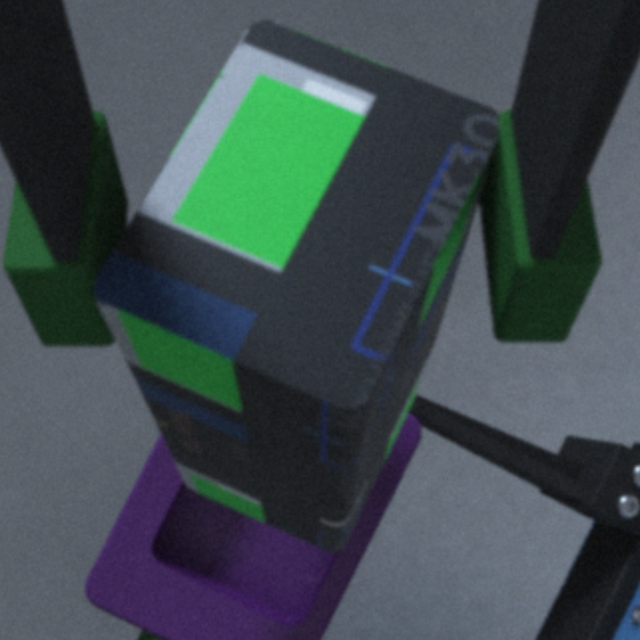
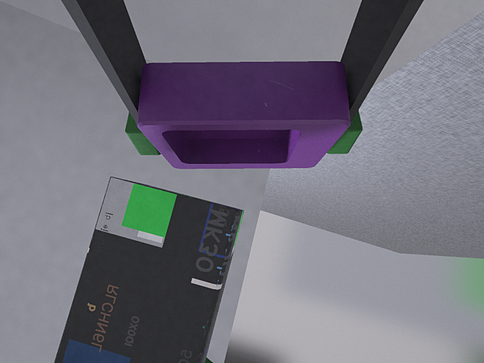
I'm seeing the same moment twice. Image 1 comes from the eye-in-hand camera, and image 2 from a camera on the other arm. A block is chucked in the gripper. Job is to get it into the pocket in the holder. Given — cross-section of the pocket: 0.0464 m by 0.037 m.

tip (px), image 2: (186, 195)
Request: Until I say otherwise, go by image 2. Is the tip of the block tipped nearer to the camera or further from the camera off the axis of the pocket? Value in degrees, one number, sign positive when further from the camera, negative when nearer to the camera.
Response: -10
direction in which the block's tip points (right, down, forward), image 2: [0.25, -0.96, 0.08]
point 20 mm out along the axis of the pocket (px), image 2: (233, 201)
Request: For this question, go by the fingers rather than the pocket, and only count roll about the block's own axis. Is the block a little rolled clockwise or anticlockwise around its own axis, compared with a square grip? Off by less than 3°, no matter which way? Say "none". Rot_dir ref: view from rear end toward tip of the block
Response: clockwise
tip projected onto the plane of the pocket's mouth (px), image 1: (307, 425)
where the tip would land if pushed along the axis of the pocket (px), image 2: (187, 150)
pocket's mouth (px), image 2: (233, 149)
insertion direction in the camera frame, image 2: [0.00, -0.97, 0.23]
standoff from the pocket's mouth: 18 mm
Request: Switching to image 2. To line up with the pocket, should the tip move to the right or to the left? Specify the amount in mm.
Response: right, 17 mm
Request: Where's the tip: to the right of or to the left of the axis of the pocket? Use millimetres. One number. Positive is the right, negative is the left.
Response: -17
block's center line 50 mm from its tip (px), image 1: (306, 310)
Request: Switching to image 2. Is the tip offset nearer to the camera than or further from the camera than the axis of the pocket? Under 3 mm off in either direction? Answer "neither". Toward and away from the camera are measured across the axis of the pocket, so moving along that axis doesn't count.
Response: neither
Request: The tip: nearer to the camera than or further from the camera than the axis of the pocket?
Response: further
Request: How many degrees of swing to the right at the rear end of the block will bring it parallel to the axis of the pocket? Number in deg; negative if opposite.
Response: 14
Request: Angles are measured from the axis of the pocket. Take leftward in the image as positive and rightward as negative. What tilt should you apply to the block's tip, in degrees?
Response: 14°
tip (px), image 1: (307, 422)
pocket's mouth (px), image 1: (270, 497)
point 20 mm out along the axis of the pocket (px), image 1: (267, 502)
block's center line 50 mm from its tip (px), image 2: (147, 332)
